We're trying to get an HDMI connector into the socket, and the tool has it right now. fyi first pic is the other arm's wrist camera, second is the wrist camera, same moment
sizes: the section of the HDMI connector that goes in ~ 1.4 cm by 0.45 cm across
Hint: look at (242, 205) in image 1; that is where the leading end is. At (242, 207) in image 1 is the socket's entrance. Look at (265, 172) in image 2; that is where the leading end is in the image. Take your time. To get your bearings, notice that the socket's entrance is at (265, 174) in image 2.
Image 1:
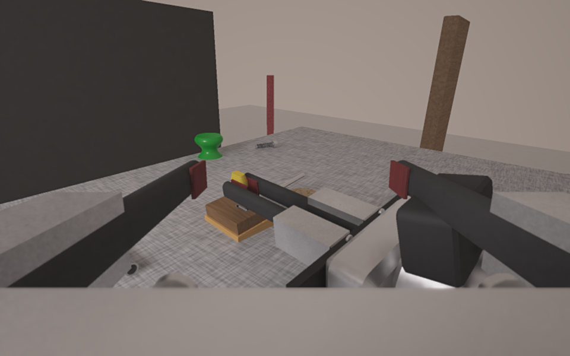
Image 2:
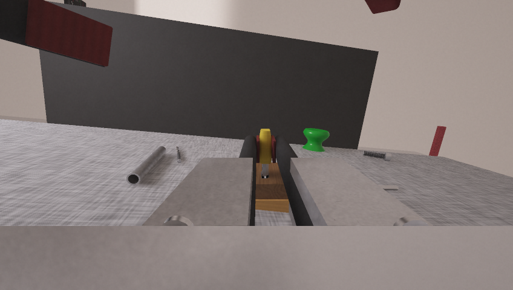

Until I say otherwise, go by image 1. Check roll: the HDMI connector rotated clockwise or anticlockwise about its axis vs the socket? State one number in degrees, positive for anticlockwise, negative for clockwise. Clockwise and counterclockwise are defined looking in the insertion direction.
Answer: 0
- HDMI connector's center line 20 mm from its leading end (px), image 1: (239, 185)
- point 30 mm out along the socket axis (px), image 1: (238, 176)
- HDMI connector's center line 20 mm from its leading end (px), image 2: (265, 145)
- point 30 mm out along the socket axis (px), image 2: (265, 134)
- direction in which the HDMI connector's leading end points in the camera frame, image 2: [0.00, 0.98, 0.22]
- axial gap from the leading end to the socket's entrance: 1.6 mm
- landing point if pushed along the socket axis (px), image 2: (265, 174)
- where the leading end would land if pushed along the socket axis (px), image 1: (242, 207)
